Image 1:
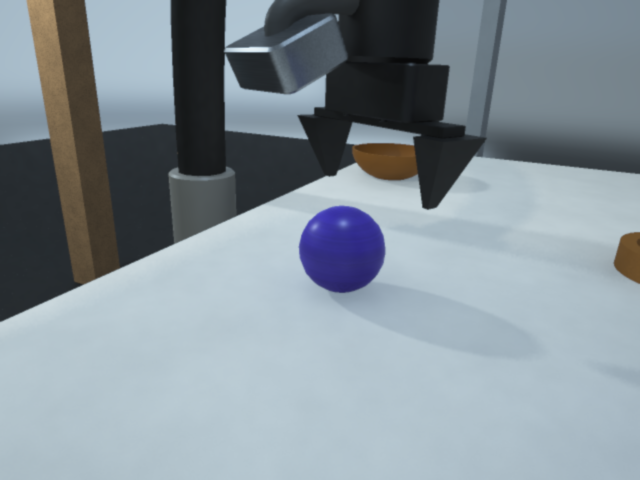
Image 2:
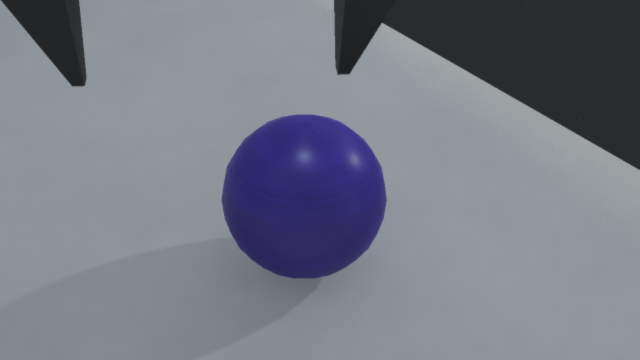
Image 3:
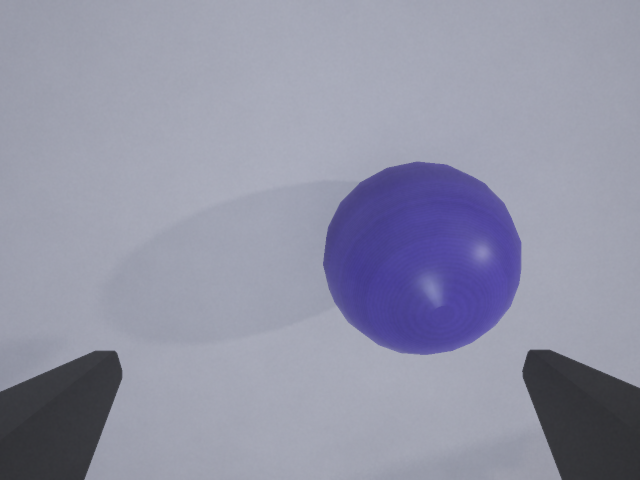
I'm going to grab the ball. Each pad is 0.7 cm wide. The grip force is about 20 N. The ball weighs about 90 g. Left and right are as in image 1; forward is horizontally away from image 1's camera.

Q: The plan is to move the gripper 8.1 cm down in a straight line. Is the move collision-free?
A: No.
